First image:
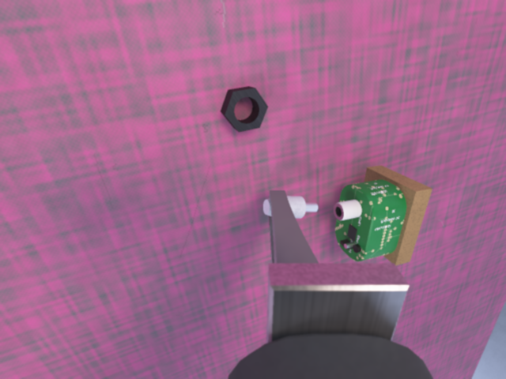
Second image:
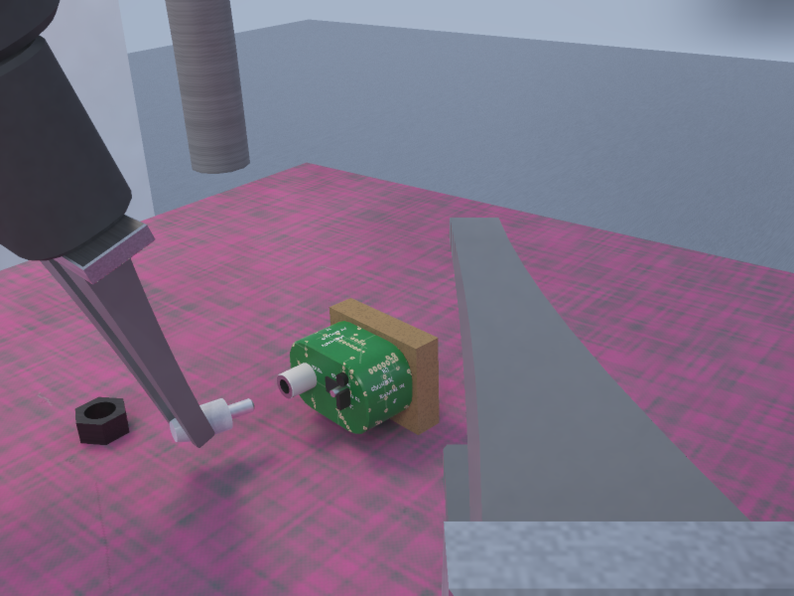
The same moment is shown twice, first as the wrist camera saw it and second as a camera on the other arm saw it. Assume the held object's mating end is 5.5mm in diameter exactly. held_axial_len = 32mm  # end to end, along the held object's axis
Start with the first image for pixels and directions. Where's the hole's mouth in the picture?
[338, 211]

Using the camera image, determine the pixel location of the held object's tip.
[316, 207]

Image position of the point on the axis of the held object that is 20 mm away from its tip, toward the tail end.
[285, 207]

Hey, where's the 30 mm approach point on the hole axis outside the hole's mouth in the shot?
[292, 220]

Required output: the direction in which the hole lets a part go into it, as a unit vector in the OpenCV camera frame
[0.94, -0.14, 0.30]

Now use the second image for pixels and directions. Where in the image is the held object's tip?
[252, 404]

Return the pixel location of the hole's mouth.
[284, 386]

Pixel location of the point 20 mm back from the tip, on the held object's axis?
[203, 421]

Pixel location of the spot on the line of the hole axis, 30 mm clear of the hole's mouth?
[219, 417]

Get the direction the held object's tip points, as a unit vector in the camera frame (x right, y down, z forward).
[0.84, -0.26, 0.47]

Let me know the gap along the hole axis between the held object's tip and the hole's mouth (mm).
13.3

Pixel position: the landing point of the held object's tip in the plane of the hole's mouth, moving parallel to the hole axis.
[280, 391]

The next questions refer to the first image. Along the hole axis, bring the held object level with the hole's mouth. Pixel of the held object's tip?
[335, 203]

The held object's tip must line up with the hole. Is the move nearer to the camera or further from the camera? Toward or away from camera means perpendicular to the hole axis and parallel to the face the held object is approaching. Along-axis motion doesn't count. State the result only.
Nearer

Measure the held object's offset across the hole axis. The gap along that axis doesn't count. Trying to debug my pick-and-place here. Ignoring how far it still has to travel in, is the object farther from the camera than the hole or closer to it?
Farther

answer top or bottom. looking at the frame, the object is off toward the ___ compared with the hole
top

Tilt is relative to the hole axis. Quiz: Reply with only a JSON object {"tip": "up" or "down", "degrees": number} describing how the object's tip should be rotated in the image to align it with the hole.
{"tip": "up", "degrees": 9}

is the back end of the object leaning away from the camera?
no

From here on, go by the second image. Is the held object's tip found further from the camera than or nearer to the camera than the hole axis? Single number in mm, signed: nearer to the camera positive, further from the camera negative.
-5.0

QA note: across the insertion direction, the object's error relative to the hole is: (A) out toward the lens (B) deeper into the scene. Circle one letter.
B
